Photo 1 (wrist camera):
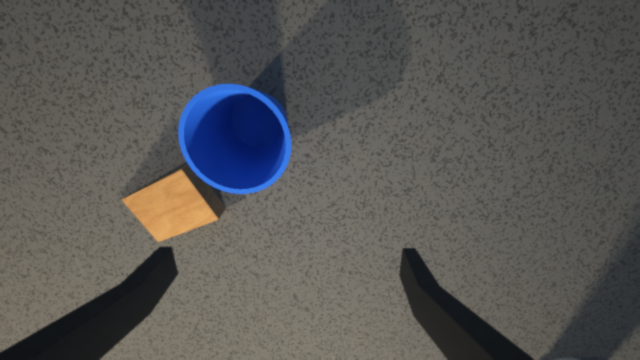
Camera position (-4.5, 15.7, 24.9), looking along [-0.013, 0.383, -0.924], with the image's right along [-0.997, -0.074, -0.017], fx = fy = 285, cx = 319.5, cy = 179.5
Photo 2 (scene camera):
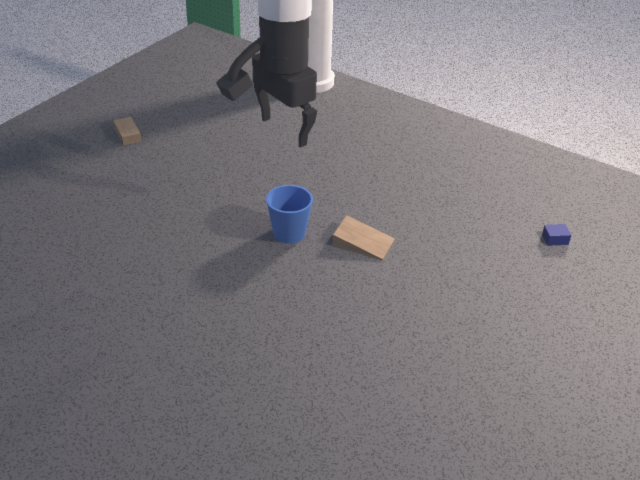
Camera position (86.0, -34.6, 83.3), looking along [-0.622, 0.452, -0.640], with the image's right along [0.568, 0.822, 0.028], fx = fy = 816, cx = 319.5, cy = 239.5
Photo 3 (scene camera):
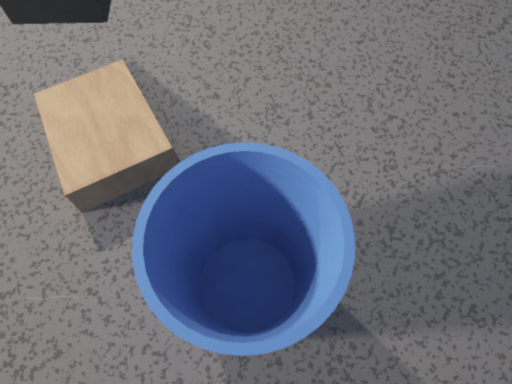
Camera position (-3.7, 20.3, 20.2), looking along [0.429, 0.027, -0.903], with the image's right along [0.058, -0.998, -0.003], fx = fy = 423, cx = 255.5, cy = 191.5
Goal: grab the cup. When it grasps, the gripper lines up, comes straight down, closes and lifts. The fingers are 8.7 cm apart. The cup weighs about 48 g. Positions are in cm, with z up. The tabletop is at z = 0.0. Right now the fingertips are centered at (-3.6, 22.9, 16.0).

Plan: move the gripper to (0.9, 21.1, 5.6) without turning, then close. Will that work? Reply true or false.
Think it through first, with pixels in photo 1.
Open fingertips: (179, 139) and (303, 139)
Their height above the table: 5.6 cm
Way in: clear.
The fingers overlap it by 1.4 cm from their tips.
Width at the pads: 7.1 cm
Once gripped, the pads press on it head-on.
Weight: about 48 g
Center of mass: (249, 130), 0.2 cm horizontally from the middle of where it's gripped
The pads can hold that.
Answer: true

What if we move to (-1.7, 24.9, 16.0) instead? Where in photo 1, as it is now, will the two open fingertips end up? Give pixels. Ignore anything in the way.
(134, 295) and (345, 297)

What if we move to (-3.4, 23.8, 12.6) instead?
(205, 232) and (376, 232)

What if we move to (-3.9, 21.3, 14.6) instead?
(192, 206) and (405, 207)

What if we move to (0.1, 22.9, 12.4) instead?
(135, 209) and (308, 209)

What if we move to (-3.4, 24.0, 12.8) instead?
(203, 237) and (376, 238)

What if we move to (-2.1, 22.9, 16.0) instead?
(135, 257) and (360, 259)

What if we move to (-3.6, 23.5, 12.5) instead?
(210, 226) and (381, 226)
